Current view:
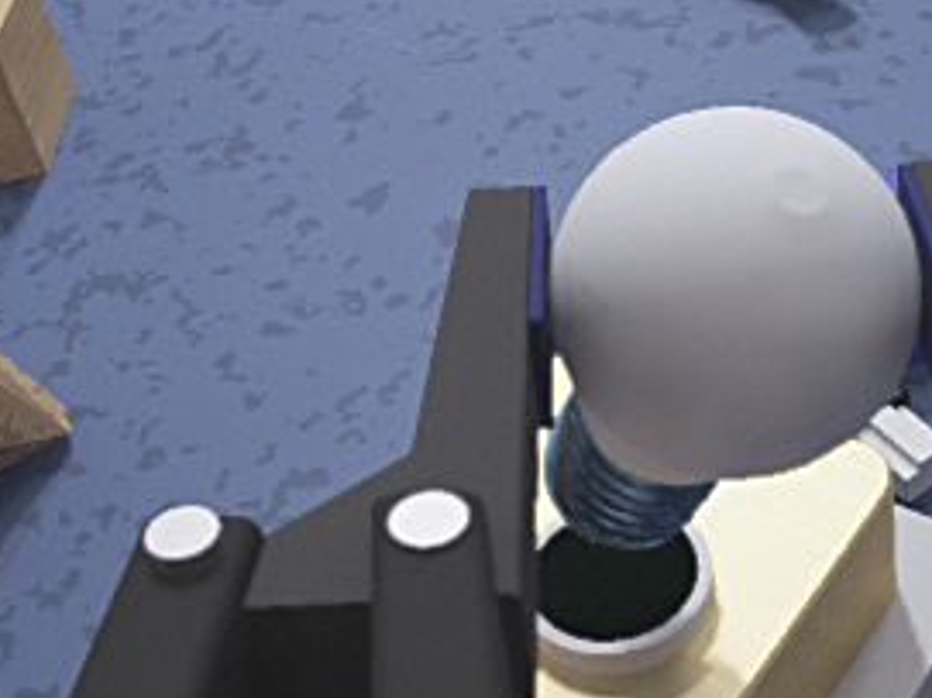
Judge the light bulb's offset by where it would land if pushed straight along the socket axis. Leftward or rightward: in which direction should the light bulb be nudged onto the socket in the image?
Leftward
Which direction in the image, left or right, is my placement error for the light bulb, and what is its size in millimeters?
Right, 3.0 mm
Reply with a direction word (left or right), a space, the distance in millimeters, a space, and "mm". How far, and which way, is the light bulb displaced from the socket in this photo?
right 3.0 mm
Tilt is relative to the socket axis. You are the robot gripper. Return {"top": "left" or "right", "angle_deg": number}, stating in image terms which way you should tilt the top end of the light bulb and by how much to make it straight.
{"top": "left", "angle_deg": 19}
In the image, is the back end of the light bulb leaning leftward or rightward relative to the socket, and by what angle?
Rightward, 19°
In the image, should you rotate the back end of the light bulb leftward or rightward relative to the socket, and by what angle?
Leftward, 19°
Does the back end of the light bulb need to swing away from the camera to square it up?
Yes
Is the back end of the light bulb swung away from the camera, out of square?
No
